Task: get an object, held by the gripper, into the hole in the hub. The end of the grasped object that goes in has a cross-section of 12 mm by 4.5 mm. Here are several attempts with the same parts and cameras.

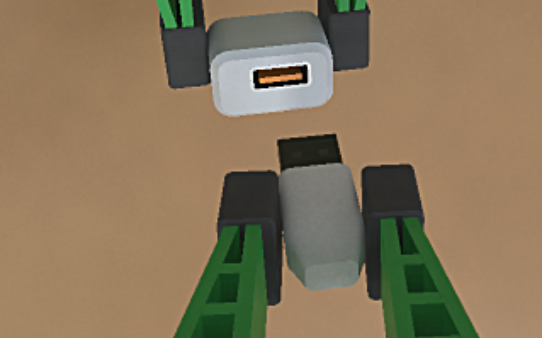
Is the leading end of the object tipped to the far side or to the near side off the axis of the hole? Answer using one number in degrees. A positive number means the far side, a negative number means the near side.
-4

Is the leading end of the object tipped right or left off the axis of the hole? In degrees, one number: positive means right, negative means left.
2

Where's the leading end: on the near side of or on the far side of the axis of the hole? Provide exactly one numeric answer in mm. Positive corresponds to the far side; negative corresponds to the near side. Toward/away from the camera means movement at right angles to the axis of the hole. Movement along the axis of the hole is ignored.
0.9

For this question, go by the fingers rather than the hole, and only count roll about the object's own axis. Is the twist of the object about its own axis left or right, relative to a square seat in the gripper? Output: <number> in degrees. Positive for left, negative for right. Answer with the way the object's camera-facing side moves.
-1
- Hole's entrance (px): (280, 76)

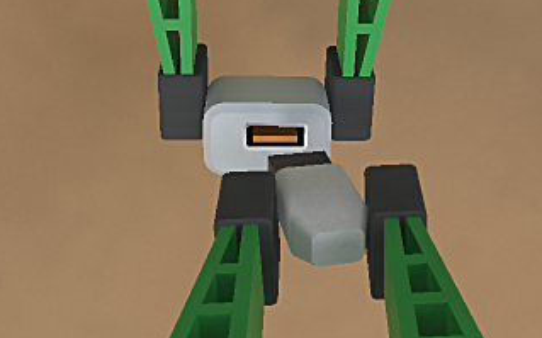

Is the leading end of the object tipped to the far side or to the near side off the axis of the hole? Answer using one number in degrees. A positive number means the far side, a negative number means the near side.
2

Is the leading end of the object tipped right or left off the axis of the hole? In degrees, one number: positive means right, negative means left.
-9

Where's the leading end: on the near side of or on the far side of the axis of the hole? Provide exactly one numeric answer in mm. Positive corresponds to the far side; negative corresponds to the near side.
0.5

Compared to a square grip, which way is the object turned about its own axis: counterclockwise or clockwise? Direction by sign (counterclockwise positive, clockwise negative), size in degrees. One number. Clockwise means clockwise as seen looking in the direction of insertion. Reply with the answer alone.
-3
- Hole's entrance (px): (275, 136)

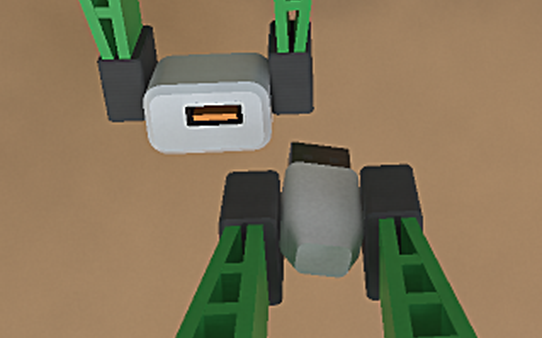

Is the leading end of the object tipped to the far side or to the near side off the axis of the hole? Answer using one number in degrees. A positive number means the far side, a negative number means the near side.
0

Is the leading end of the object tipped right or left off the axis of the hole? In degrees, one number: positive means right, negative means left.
0

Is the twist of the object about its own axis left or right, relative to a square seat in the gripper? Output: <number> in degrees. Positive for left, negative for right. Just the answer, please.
-12
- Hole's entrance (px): (214, 115)

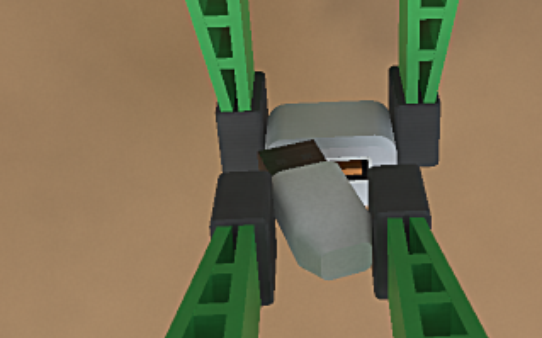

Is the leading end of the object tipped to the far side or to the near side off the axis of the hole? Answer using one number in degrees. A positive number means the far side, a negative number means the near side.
-3

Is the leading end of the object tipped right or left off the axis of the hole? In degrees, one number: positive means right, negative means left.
-18

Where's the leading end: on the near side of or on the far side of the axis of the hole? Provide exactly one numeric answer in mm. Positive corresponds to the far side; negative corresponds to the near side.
-6.0

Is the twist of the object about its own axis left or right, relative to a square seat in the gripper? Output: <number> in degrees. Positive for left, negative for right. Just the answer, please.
-1
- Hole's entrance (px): (339, 170)

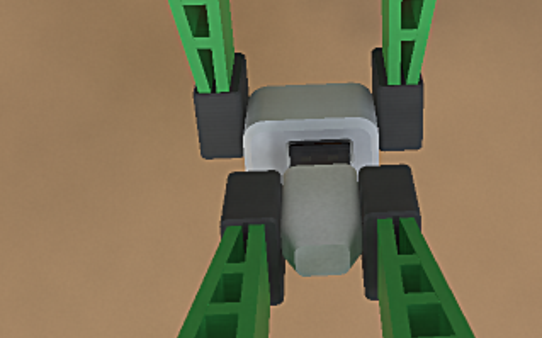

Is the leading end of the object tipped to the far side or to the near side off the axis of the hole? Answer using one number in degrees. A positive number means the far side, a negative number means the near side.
0

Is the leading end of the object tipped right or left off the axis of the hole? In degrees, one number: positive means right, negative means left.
0

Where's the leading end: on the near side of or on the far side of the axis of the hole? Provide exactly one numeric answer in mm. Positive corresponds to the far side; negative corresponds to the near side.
0.0

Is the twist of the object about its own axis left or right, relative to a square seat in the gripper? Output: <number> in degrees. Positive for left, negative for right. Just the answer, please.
0
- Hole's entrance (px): (319, 153)

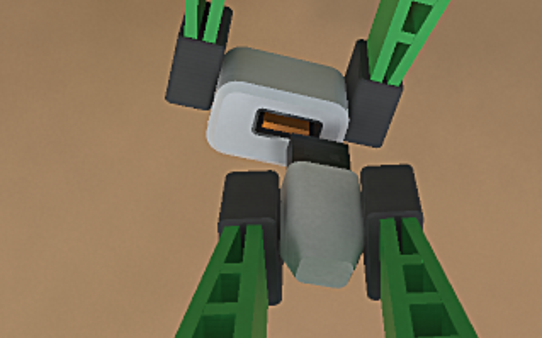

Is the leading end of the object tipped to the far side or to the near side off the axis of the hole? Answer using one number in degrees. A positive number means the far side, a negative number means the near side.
-5

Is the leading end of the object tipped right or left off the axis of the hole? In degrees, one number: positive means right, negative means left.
-1

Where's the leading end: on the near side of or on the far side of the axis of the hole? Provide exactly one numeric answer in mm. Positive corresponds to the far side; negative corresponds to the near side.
2.6

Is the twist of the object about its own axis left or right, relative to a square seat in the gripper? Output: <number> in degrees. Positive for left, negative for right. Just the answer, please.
-18
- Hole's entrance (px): (287, 127)

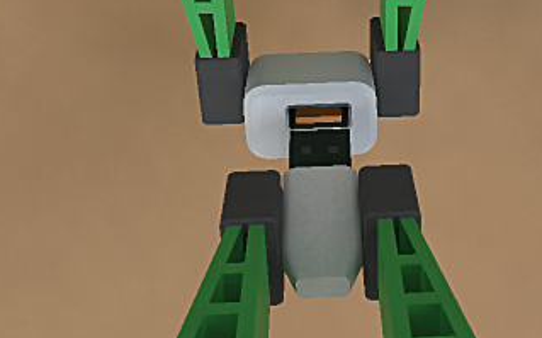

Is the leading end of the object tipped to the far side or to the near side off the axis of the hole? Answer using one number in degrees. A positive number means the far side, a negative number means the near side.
-18

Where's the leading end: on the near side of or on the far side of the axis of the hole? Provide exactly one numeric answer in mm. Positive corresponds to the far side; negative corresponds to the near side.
0.0

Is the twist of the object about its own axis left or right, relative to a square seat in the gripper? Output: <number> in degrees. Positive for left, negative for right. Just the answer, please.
0
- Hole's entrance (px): (318, 117)
